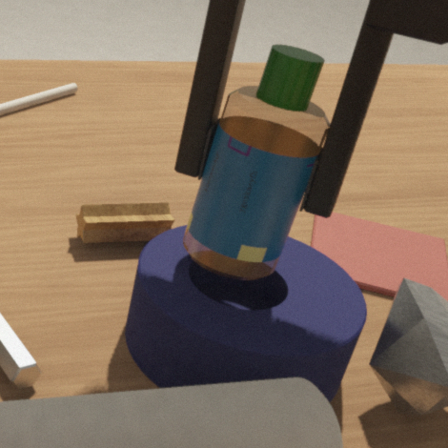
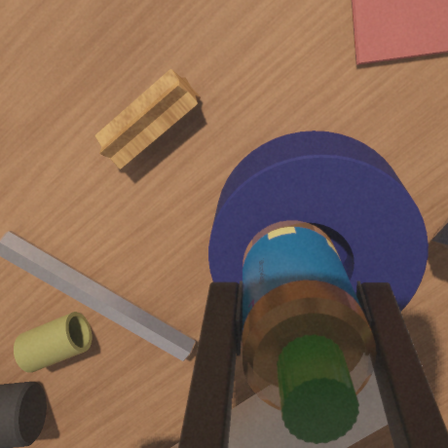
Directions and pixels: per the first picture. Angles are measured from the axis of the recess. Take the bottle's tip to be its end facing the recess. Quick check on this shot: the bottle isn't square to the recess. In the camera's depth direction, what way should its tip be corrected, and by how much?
Away from the camera, 6°
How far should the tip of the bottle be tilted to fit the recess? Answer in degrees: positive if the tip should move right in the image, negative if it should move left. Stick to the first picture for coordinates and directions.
+4°
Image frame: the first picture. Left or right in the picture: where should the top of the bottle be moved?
Left
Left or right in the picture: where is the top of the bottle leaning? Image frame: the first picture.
Right
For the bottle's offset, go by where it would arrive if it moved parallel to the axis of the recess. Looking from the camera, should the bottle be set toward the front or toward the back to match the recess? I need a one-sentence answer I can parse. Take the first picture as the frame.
It should be set toward the front.
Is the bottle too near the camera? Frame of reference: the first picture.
No
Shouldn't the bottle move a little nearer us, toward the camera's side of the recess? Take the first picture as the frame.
Yes
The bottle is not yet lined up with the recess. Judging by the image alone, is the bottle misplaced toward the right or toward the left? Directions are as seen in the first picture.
Toward the left
